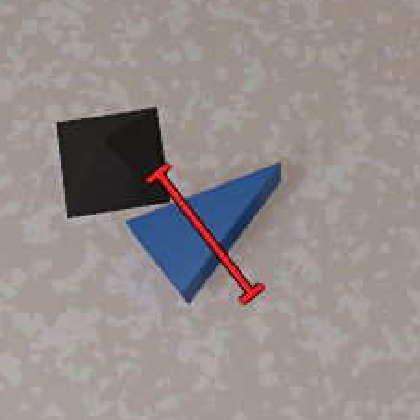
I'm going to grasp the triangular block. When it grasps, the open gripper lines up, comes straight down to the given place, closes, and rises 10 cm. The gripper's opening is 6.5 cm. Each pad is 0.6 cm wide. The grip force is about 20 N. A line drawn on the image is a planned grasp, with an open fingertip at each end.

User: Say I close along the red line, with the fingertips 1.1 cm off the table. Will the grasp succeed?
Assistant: Yes
